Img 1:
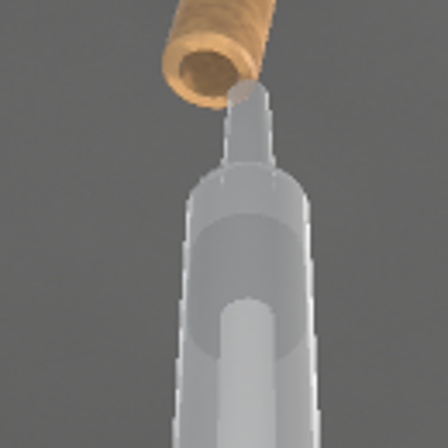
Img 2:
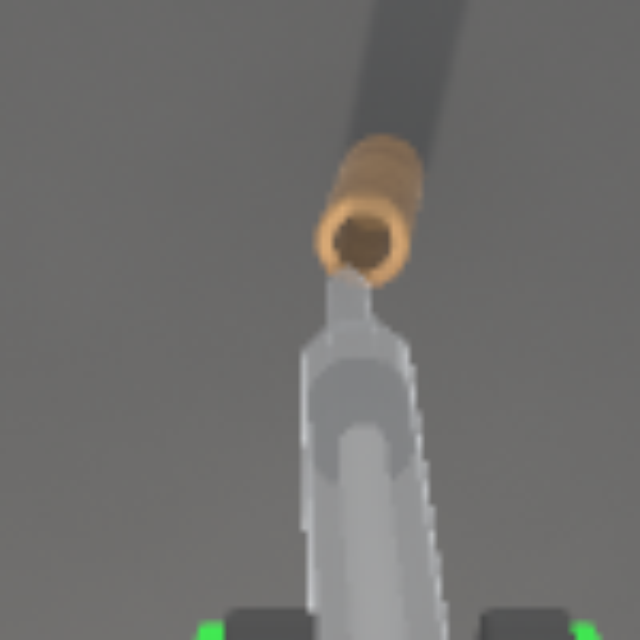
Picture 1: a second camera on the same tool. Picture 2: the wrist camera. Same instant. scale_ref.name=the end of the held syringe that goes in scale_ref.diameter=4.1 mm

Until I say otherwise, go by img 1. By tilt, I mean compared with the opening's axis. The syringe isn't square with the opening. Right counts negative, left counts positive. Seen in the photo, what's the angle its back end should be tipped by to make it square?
7.3°

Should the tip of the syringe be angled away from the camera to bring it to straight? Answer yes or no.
no

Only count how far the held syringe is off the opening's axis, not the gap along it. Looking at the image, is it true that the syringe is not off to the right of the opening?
No

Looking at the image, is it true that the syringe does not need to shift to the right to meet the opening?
Yes

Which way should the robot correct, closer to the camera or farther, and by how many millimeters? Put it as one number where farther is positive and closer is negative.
-0.9 mm

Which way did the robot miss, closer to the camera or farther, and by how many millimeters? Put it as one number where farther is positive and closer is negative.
+0.9 mm
